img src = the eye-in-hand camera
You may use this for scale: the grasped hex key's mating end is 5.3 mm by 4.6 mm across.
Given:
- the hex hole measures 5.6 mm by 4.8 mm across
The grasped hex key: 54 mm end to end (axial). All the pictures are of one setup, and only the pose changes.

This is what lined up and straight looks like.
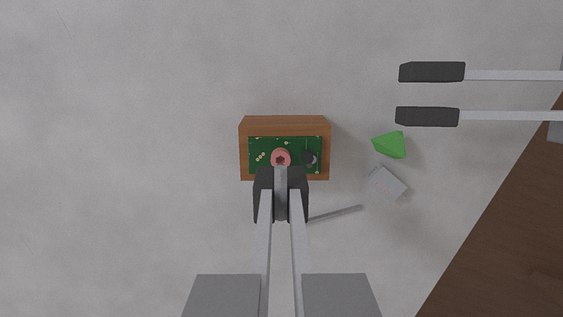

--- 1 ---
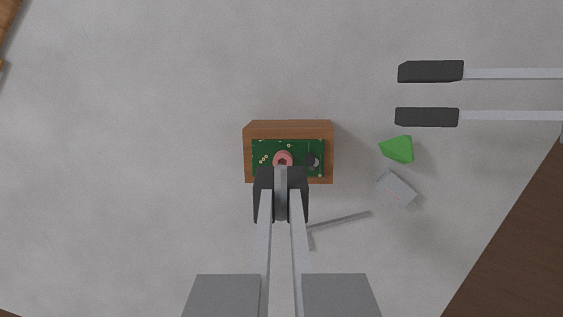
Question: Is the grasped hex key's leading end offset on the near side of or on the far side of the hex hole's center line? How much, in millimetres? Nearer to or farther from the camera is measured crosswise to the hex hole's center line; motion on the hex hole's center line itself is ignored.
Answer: Near side, 1.2 mm
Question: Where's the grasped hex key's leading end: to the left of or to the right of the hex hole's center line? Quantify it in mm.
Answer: Left, 0.3 mm

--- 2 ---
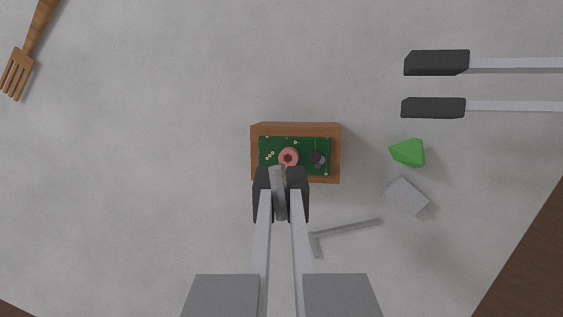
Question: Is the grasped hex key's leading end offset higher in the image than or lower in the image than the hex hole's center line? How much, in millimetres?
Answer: Lower, 2.2 mm
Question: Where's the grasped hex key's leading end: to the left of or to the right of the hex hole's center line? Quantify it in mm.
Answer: Left, 2.3 mm
